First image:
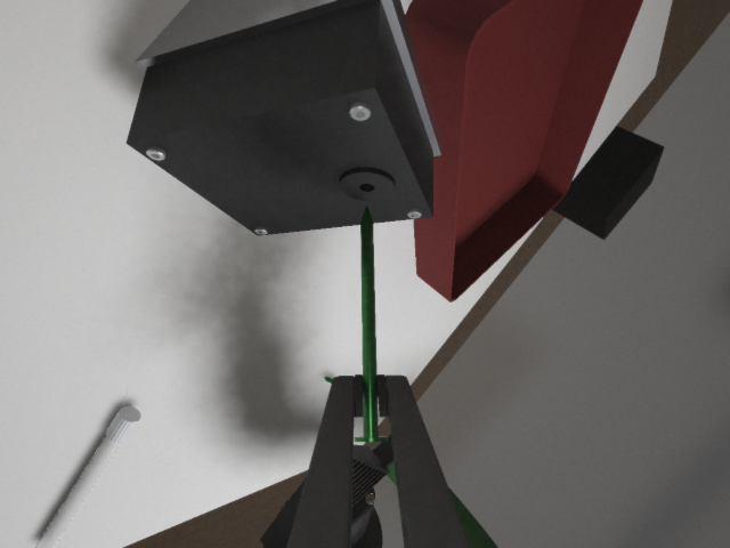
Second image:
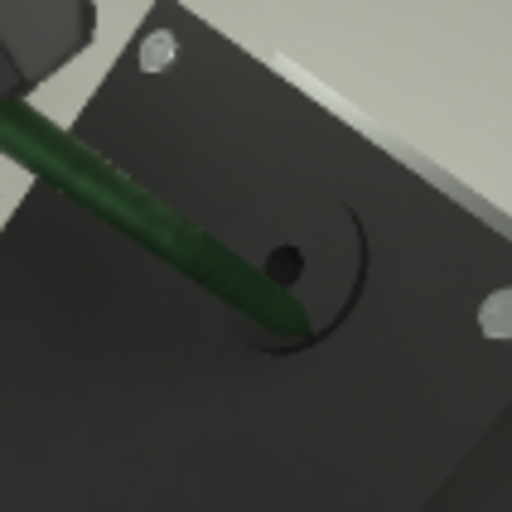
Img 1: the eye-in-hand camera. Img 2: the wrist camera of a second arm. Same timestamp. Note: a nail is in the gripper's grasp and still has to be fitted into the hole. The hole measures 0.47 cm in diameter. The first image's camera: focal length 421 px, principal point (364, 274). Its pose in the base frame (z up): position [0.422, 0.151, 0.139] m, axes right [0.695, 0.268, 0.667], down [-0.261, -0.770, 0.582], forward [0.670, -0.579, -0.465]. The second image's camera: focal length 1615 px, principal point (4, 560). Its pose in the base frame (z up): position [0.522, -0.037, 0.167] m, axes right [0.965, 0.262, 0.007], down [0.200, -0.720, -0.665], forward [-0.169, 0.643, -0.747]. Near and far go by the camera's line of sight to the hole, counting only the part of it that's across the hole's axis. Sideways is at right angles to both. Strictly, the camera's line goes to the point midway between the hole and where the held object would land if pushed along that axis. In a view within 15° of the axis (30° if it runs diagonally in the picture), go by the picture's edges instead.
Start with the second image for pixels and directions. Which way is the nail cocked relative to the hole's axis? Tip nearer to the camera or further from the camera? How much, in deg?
Further, 1°
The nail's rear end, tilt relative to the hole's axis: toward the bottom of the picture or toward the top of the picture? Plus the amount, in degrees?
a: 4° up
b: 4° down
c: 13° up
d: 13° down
a
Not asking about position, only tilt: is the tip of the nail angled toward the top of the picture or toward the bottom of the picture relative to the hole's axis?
Down
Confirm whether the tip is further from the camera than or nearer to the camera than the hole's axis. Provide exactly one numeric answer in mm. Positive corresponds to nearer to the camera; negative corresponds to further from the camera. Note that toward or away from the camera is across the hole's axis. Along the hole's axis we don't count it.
+7.8
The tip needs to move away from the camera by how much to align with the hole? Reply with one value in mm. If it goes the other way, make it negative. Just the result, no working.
+7.8
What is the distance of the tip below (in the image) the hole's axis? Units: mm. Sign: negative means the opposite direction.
+4.4
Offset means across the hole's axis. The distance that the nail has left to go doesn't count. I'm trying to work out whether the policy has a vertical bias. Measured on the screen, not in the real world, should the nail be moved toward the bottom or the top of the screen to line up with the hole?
Top
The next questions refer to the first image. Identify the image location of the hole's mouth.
(367, 187)
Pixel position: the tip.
(366, 206)
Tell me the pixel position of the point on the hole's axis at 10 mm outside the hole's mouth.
(365, 217)
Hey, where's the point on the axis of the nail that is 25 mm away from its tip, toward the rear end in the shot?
(367, 279)
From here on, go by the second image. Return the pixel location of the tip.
(310, 334)
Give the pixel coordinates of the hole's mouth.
(282, 267)
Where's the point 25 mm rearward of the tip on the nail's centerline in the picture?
(188, 248)
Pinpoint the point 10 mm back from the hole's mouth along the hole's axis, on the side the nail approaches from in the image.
(232, 238)
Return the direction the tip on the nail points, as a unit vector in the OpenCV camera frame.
[0.57, 0.18, 0.80]
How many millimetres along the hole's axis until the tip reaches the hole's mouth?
1.6 mm
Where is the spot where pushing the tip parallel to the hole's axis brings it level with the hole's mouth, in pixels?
(318, 337)
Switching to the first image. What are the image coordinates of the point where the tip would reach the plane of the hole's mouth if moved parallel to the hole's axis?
(366, 201)
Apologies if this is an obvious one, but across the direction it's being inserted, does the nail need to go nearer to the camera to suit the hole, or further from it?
nearer
